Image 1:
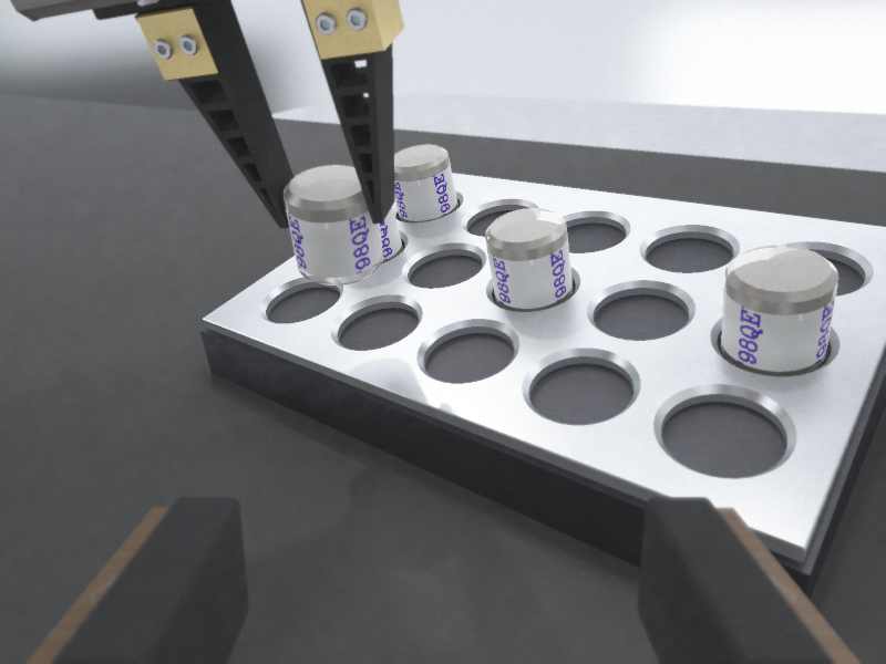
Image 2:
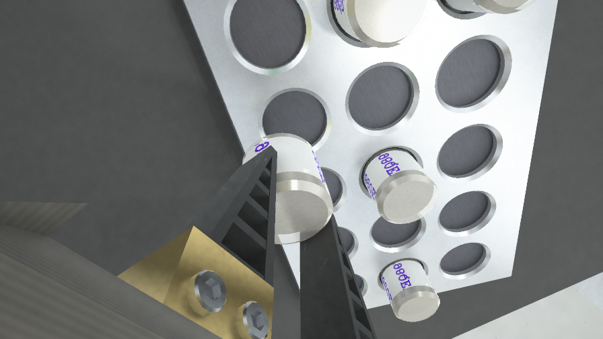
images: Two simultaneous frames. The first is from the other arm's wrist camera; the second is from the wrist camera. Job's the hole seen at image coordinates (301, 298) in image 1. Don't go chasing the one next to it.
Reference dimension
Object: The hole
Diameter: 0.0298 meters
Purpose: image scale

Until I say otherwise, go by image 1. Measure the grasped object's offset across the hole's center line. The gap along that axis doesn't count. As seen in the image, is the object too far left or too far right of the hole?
Too far right
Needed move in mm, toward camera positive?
-39 mm
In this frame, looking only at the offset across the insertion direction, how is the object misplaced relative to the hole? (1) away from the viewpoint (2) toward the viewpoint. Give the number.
2
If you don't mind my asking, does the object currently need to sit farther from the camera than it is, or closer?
farther
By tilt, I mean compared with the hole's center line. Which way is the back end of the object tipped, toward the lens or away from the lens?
Toward the lens
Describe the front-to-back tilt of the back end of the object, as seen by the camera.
Leaning toward the camera
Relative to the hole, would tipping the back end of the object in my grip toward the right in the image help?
No
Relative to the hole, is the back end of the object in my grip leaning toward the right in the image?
Yes
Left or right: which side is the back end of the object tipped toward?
Right
